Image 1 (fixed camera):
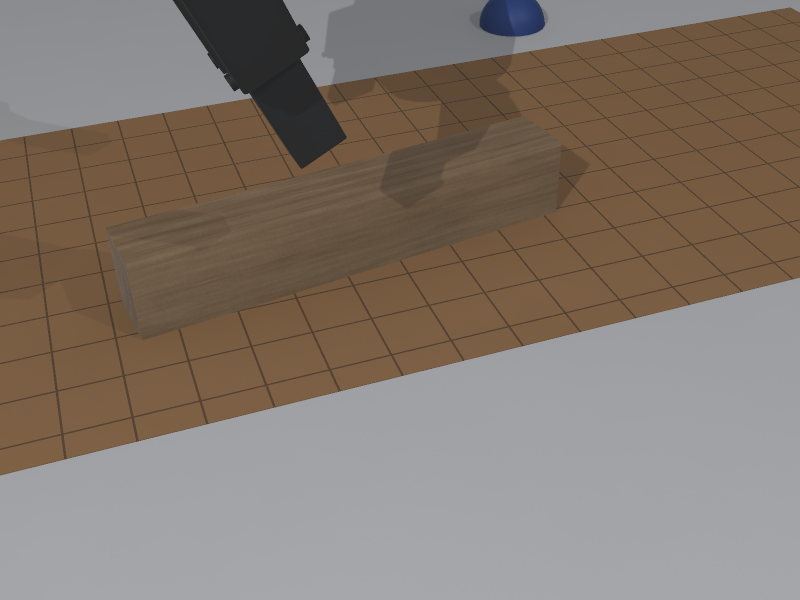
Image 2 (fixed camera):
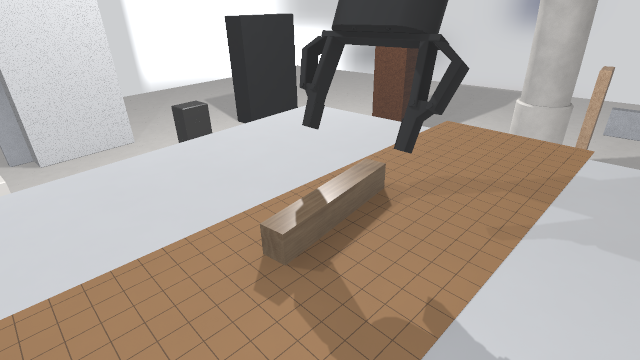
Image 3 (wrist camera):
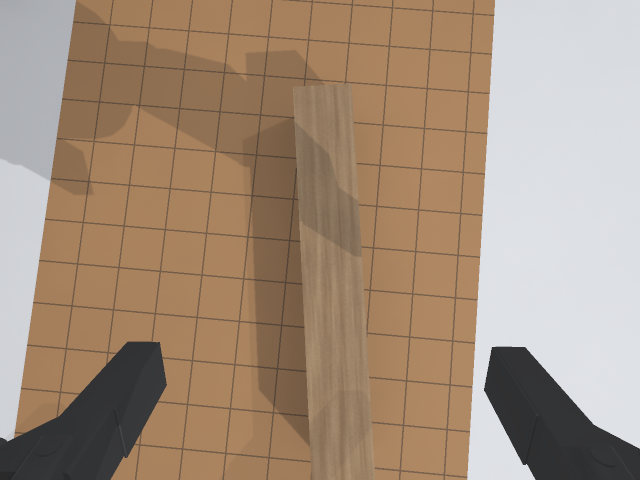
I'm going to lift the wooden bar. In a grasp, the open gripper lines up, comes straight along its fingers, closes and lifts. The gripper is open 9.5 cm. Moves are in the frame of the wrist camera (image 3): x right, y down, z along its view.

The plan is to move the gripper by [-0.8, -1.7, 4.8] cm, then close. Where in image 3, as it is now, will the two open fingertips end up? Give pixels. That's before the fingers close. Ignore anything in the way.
[189, 287] and [418, 289]

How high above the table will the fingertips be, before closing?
2.7 cm

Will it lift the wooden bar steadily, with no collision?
Yes

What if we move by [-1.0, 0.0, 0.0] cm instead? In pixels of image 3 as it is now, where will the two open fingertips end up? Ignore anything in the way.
[130, 363] and [454, 368]

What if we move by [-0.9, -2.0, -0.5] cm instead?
[126, 300] and [463, 304]

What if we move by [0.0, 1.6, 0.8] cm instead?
[174, 407] and [476, 412]

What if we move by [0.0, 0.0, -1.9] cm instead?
[132, 388] and [520, 394]

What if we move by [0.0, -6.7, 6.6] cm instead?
[219, 173] and [426, 175]

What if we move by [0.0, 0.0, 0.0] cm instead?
[163, 362] and [487, 367]

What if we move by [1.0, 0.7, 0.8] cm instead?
[206, 377] and [508, 381]
